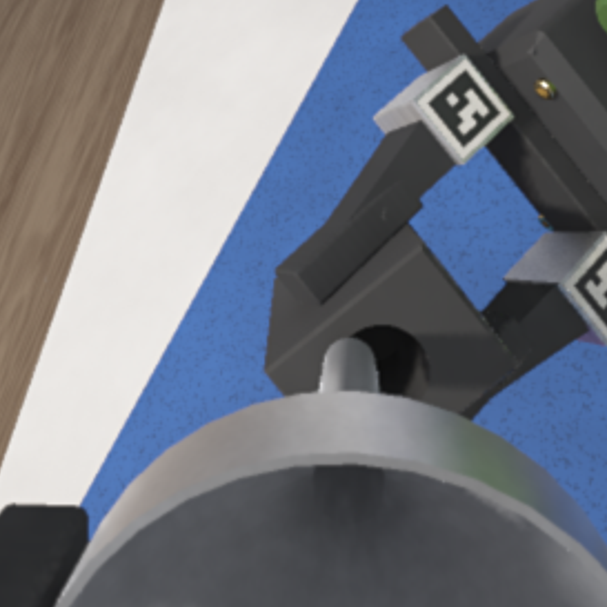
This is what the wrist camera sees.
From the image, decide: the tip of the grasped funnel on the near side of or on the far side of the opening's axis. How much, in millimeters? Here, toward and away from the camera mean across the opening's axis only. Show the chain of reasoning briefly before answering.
Leading end at [349, 363], opening at [381, 372]
Gap along the axis ≈ 1.9 mm
Pushed straight in, it lands at [348, 359]
Its miss has a component of 20.9 px to the near side
Scale that way ≈ 5.6 px/mm
Offset = 20.9 / 5.6 = 3.7 mm
Final answer: 3.7 mm to the near side
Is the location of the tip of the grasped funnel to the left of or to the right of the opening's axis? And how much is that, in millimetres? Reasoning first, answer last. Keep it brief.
Leading end at [349, 363], opening at [381, 372]
Gap along the axis ≈ 1.9 mm
Pushed straight in, it lands at [348, 359]
Its miss has a component of 29.1 px left
Scale that way ≈ 5.64 px/mm
Offset = 29.1 / 5.64 = 5.2 mm
Final answer: 5.2 mm left
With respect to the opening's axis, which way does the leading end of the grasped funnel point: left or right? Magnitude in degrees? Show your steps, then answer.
Leading end at [349, 363]
50 mm back along its center line: [348, 543]
If it were straight, that would be at [381, 541]
The difference has a component of 32.3 px left
At about 9.24 px/mm, that's 32.3 / 9.24 = 3.5 mm
Its rear end leans asin(3.5 / 50) = 4° that way, so its leading end points right
Final answer: 4° right
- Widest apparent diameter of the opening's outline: 97 px
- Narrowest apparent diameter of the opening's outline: 96 px
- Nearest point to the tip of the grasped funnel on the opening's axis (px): [383, 377]
